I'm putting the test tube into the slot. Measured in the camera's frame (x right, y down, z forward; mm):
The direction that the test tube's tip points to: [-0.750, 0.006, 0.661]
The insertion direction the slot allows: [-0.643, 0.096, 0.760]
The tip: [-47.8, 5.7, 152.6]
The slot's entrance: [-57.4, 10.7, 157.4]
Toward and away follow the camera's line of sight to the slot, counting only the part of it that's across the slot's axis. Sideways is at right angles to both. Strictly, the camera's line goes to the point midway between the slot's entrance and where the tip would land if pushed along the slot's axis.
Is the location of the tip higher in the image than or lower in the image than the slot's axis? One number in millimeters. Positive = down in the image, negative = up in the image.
-3.5
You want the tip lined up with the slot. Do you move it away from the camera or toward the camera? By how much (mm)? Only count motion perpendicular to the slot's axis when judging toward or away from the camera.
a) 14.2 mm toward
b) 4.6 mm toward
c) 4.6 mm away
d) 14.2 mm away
b
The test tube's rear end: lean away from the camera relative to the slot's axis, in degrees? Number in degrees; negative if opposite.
7.8
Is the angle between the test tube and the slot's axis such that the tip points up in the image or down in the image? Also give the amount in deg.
5.9 degrees up
